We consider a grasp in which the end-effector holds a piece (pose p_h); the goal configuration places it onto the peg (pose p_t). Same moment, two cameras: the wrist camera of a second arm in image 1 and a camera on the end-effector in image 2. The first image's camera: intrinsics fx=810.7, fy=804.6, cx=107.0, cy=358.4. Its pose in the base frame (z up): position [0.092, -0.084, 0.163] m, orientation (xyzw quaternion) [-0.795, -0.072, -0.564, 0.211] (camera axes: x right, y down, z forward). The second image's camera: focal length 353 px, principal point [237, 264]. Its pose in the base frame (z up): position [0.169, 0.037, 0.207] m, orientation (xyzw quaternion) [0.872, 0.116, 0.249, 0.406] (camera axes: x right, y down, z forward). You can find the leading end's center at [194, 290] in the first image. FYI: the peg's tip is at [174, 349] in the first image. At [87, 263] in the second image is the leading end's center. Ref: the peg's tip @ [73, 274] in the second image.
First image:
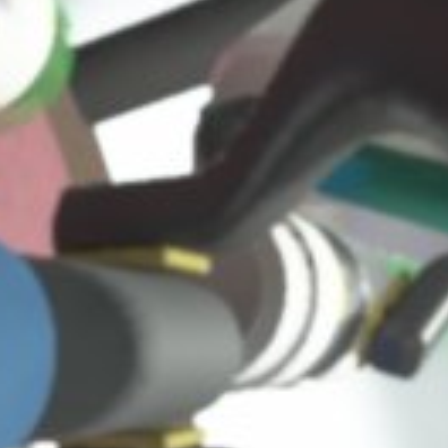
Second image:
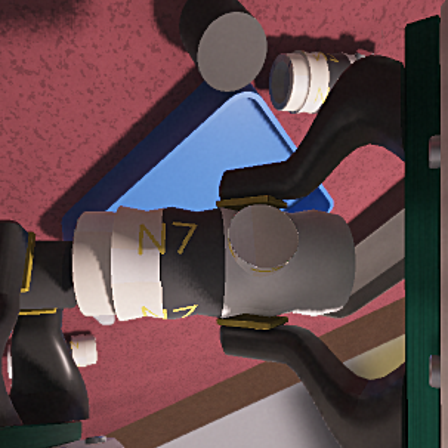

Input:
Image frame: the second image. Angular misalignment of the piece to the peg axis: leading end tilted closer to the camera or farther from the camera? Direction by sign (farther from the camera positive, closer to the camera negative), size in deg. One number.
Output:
0.0

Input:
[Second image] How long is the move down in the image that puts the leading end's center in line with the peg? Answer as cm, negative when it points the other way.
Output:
0.3

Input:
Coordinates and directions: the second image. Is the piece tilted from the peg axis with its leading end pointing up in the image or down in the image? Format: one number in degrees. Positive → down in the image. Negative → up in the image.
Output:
0.0

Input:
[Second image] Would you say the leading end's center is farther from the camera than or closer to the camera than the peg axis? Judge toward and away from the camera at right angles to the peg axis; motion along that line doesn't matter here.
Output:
closer

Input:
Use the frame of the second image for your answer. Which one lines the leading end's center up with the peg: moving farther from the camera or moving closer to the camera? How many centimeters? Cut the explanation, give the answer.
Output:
farther, 0.7 cm
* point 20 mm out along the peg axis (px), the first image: [236, 349]
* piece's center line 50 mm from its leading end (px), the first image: [311, 307]
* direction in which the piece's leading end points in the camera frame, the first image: [-0.52, 0.01, -0.86]
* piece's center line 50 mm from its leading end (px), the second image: [285, 262]
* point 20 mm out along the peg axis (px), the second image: [151, 273]
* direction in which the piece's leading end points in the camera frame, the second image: [-0.99, 0.00, -0.15]
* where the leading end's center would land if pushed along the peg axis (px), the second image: [63, 263]
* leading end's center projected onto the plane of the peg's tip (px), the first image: [175, 288]
